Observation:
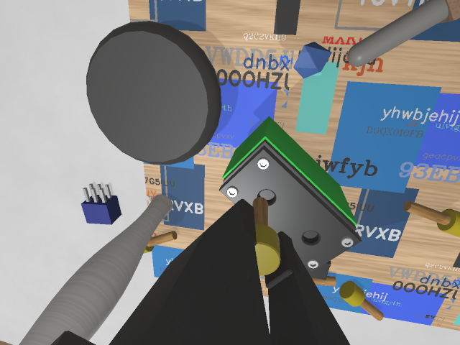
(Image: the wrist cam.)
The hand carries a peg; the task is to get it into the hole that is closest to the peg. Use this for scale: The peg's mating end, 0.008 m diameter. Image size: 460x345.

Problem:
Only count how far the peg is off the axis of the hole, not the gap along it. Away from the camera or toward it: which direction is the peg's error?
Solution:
Away from the camera.
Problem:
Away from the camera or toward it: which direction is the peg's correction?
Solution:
Toward the camera.
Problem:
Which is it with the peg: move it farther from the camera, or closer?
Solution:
Move it closer to the camera, 2.2 mm.
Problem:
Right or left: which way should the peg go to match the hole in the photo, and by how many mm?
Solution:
Right, 3.0 mm
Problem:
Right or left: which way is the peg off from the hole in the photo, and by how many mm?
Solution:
Left, 3.0 mm
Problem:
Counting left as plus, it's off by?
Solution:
3.0 mm
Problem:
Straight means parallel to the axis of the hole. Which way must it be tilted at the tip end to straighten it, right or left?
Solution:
right
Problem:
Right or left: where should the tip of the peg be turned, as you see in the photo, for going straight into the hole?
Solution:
right
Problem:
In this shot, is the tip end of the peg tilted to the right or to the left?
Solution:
It's tilted to the left.
